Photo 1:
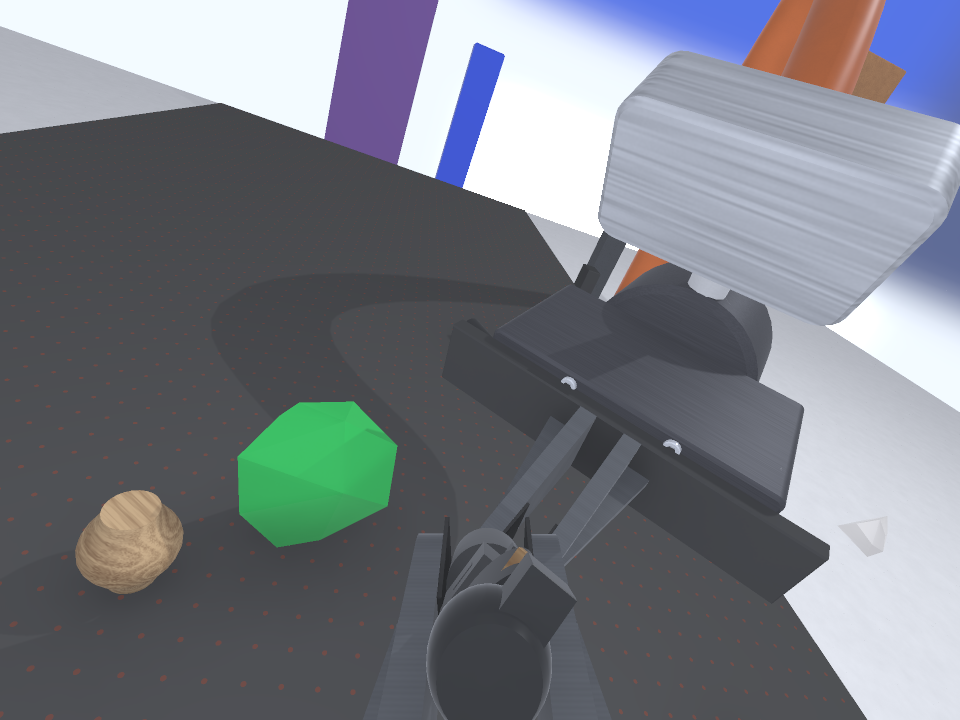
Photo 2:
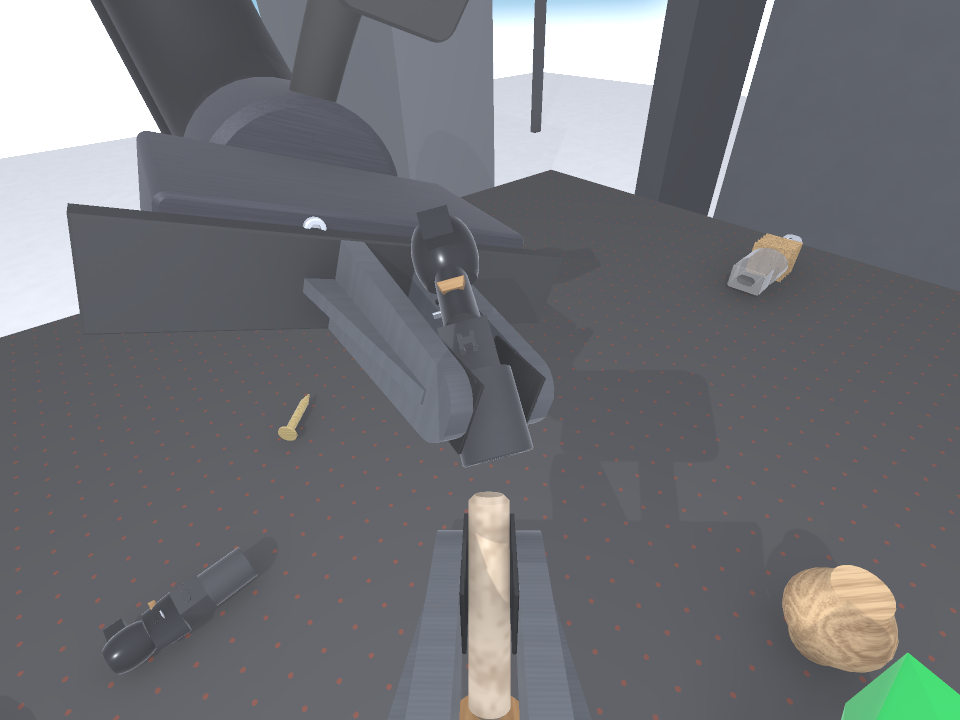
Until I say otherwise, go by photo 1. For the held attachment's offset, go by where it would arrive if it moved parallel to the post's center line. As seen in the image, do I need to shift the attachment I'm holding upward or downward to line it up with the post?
downward
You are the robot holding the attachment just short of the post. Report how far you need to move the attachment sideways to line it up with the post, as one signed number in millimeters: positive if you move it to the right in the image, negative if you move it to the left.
+1.7 mm
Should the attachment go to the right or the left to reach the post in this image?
The right
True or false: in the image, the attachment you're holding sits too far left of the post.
True
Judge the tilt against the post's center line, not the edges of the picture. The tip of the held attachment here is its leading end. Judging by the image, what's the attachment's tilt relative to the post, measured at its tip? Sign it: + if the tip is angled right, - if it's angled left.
-7°
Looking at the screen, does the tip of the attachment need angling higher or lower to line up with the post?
Lower
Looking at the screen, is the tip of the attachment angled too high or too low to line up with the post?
Too high
